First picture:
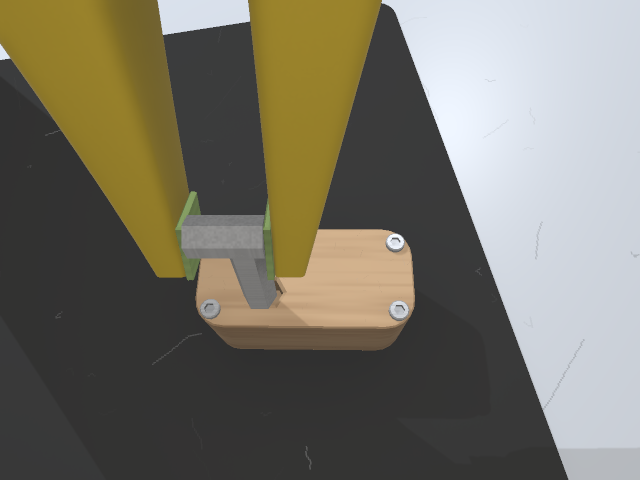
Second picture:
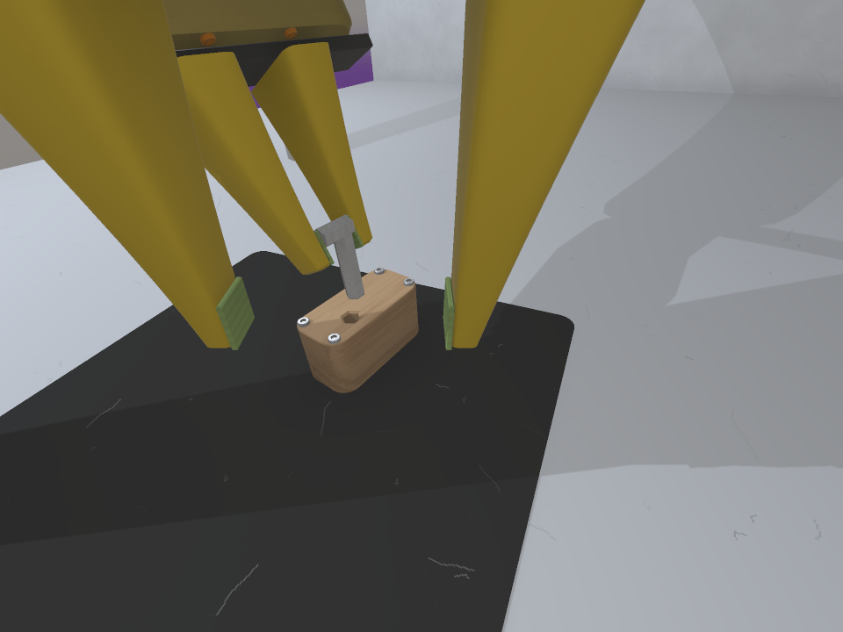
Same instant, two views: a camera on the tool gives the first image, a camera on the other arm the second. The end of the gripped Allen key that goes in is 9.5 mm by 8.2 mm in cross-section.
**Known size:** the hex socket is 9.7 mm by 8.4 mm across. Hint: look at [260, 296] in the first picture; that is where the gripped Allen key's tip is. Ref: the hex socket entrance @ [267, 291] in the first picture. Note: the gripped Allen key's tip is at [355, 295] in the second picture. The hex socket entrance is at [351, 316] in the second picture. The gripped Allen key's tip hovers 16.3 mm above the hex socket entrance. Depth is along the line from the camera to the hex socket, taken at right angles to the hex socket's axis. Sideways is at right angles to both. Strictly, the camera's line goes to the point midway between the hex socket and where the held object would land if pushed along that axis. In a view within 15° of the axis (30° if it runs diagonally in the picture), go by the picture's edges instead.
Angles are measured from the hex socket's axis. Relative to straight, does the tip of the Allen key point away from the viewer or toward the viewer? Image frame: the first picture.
toward

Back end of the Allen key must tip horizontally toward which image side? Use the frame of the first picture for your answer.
Left

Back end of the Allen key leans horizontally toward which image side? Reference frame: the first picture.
Right

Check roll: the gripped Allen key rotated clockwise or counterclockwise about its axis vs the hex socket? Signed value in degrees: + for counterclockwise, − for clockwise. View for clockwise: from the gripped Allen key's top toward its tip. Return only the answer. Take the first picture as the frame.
1

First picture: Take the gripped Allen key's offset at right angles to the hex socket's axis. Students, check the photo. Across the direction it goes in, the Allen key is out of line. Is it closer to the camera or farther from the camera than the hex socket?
Closer
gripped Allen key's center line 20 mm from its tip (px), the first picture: [251, 265]
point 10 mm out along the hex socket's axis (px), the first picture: [263, 281]
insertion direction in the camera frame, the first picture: [0.02, 0.41, 0.91]
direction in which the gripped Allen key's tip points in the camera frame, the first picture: [0.00, 0.48, 0.88]
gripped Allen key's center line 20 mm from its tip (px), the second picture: [347, 258]
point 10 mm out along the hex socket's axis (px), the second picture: [348, 301]
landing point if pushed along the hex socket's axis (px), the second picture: [360, 320]
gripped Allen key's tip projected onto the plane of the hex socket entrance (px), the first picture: [267, 311]
